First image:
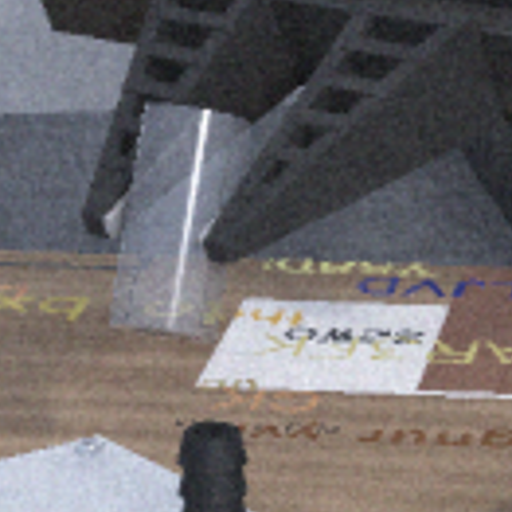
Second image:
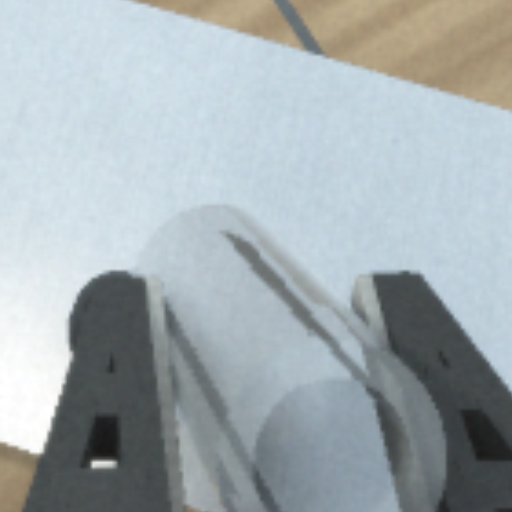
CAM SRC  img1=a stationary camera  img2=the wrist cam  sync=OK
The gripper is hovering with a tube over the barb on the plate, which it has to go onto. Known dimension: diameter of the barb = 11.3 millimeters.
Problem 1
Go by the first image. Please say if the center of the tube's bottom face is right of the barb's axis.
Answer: No
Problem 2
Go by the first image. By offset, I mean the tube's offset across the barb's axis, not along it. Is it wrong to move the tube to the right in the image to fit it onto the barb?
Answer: No
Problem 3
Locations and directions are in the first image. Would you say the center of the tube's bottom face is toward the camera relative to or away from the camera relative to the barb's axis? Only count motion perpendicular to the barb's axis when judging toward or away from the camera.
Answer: Away
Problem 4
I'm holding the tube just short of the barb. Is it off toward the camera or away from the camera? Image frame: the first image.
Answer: It's off away from the camera.
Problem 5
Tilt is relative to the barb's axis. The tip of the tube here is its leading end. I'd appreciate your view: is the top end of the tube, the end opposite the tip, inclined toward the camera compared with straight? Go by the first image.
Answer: No
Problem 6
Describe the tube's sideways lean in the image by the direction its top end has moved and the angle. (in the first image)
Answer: Right, 11°
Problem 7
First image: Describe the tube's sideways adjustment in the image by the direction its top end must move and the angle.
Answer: Left, 11°
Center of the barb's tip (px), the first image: (211, 430)
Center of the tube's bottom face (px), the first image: (162, 334)
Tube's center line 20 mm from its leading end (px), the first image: (182, 208)
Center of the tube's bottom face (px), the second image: (213, 289)
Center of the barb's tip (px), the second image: (122, 319)
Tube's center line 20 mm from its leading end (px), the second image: (271, 373)
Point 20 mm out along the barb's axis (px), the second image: (137, 303)
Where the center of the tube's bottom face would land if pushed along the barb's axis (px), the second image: (195, 303)
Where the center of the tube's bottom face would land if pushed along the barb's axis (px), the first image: (164, 423)
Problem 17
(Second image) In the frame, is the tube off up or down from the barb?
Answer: up
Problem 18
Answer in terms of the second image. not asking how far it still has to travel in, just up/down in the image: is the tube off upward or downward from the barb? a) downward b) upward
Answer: b
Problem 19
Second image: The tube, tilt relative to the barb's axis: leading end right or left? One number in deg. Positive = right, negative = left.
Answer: -5
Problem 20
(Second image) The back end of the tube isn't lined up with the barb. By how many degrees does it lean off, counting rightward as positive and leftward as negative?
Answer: +5°
